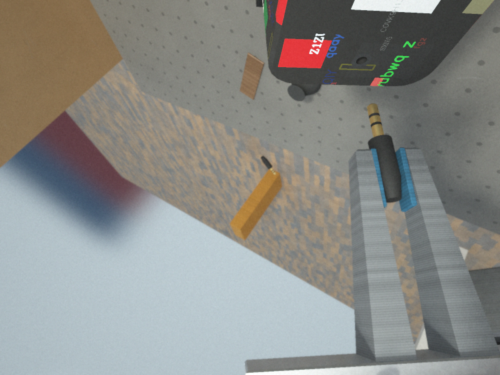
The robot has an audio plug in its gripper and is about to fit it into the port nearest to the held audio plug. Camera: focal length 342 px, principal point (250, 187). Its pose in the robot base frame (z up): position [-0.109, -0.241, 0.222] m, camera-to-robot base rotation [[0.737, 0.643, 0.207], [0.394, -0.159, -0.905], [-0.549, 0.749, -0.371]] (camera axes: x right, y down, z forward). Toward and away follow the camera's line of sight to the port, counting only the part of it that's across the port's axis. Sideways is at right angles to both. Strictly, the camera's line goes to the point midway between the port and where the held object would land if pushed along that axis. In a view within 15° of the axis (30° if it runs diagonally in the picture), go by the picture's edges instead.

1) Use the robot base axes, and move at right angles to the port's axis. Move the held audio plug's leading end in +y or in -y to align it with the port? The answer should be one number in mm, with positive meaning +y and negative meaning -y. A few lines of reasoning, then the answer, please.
Move right ≈ -0.1 mm, along [0.46, 0.73, -0.51]
Move away from the camera ≈ -2.9 mm, along [0.69, -0.65, -0.30]
y: -0.1 × 0.73 + -2.9 × -0.65 = 1.8 mm
Answer: +1.8
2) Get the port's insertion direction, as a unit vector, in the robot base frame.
[-0.55, -0.22, -0.80]
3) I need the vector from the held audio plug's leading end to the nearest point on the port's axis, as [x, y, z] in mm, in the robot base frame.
[-2.0, 1.8, 0.9]
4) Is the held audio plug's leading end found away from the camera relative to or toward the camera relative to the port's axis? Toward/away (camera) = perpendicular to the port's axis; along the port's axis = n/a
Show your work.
Tip at (371, 105), port at (361, 60)
Gap along the axis ≈ 17.6 mm
Pushed straight in, it lands at (362, 65)
Its miss has a component of 5.1 px away from the camera
Scale that way ≈ 1.79 px/mm
Offset = 5.1 / 1.79 = 2.8 mm
Answer: away
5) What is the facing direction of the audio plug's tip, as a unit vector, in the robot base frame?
[-0.55, -0.22, -0.80]
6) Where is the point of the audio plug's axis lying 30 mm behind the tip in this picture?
(389, 185)
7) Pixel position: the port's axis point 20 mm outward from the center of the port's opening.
(371, 106)
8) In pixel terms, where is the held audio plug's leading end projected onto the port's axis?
(370, 101)
